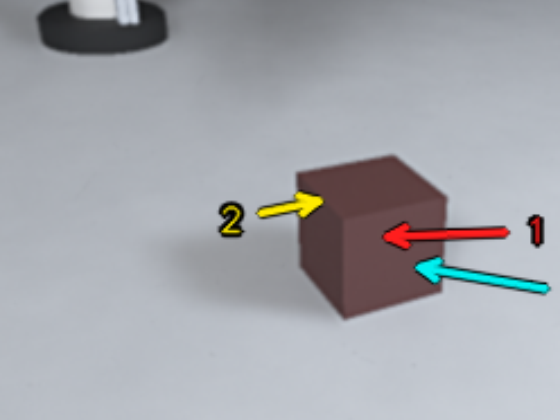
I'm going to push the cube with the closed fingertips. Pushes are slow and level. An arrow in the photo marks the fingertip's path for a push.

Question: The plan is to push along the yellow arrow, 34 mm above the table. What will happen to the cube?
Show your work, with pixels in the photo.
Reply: The push goes from (261, 213) to (318, 201).
In the photo, it goes mostly right.
The center of mass is at (370, 233). Projected to the push's height, it's at (370, 208).
The push's line passes above the center of mass.
Pushing right, above the center of mass, turns it clockwise.
Answer: It slides, and turns clockwise by about 10° (seen from above).
